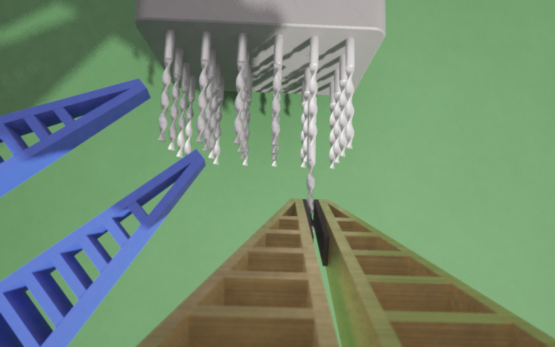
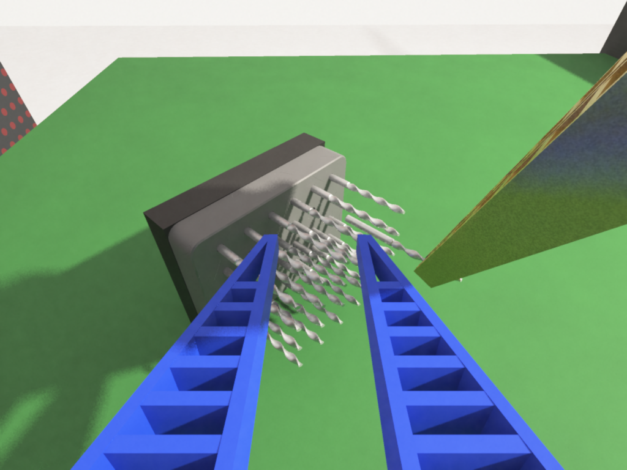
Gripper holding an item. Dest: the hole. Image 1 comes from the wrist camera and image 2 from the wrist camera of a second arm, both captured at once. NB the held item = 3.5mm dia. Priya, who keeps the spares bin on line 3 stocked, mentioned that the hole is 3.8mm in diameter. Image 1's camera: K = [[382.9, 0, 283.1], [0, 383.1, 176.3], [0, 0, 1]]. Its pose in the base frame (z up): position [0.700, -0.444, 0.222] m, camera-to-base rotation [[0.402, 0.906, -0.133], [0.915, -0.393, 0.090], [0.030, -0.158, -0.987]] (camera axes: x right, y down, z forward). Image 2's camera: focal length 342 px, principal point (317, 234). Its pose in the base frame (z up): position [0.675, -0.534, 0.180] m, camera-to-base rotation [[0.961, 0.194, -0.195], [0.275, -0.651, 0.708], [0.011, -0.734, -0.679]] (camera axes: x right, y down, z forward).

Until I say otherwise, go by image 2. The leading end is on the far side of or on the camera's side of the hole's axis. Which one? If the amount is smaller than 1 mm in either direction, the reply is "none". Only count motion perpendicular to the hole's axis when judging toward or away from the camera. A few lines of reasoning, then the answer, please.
Image 2: leading end at (346, 217), hole at (312, 210)
Image 1: leading end at (312, 97), hole at (310, 55)
Let g be the gap along the axis, d the offset away from image 2's camera, and s the offset downward in image 2
s ≈ -5.2 mm
In image 2 it looks 16.1 mm out along the axis: 0.85 g + 0.52 d + 0.01 s = 16.1
In image 1 it looks 0.9 mm across the axis (right is positive): 0.62 d - 0.78 s = 0.9
Solving: g = 22.1 mm, d = -5.1 mm
=> camera's side
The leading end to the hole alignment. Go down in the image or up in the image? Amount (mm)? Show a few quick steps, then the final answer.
Leading end at (346, 217), hole at (312, 210)
Gap along the axis ≈ 22.0 mm
Pushed straight in, it lands at (313, 199)
Its miss has a component of 9.8 px up in the image
Scale that way ≈ 1.9 px/mm
Offset = 9.8 / 1.9 = 5.2 mm
=> down, 5.2 mm
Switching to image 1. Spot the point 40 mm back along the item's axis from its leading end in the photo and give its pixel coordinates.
(310, 194)
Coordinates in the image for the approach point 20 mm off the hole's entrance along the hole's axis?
(309, 99)
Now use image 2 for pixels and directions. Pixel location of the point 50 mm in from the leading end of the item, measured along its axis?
(441, 269)
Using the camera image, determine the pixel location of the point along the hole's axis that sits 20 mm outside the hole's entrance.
(342, 227)
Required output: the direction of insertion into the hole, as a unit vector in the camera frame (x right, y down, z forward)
[-0.75, -0.46, 0.48]
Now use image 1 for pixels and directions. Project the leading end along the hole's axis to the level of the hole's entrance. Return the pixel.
(313, 47)
